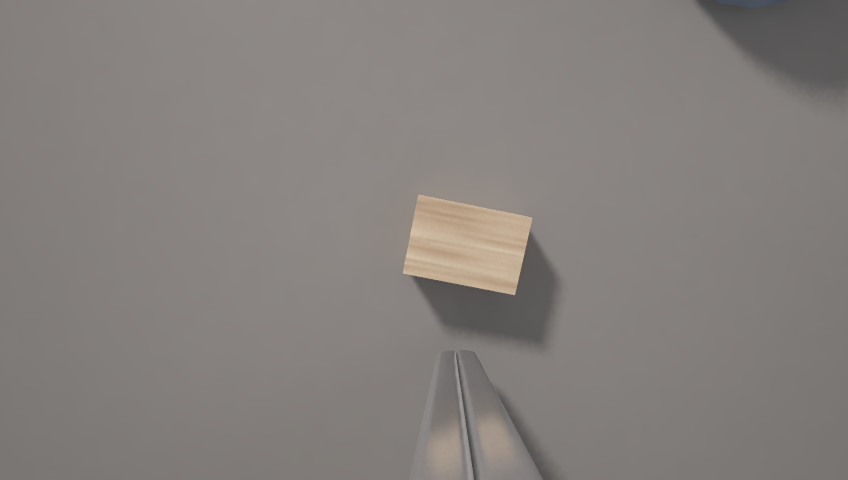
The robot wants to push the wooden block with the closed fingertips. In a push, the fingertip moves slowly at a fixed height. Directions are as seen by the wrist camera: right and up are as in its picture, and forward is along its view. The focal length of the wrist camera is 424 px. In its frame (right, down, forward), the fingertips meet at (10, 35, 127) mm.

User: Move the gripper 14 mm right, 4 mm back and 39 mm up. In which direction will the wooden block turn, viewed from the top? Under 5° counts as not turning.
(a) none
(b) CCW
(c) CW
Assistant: b

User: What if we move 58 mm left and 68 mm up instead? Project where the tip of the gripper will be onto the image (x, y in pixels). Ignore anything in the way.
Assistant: (263, 130)
